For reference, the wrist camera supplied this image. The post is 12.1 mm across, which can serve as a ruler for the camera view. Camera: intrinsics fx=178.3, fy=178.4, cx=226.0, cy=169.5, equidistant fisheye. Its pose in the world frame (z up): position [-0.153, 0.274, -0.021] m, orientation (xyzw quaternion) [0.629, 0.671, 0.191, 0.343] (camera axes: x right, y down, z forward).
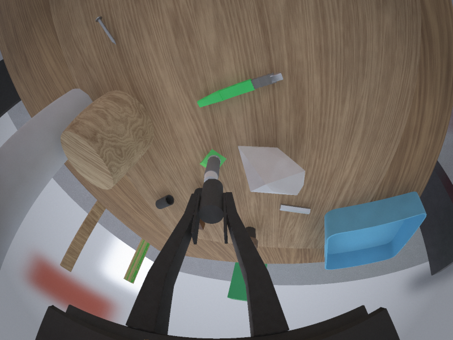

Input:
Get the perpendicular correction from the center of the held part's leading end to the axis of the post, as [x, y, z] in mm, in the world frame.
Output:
[0.0, -2.9, 0.6]
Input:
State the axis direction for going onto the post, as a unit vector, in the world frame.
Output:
[0.28, -0.20, -0.94]
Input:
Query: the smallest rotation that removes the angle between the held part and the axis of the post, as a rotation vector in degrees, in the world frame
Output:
[3, 2, 1]
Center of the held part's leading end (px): (212, 187)
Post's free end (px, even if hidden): (209, 185)
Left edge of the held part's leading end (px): (202, 185)
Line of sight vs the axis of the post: 34.0°
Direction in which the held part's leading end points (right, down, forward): [-0.03, -0.45, 0.89]
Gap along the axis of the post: 2.8 mm
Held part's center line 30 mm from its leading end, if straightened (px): (209, 212)
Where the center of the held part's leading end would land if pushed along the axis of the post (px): (213, 185)
